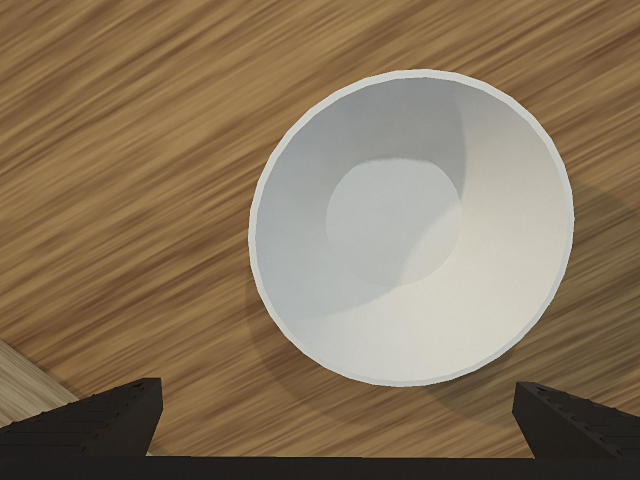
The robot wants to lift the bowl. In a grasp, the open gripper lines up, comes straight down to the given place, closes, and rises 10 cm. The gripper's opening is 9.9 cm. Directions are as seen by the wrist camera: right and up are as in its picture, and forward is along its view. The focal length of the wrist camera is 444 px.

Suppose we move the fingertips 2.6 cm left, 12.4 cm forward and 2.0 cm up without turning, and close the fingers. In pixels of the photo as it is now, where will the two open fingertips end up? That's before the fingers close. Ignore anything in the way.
(193, 280) and (371, 283)

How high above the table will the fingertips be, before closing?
3.2 cm

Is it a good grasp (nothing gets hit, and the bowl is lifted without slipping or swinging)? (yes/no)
no
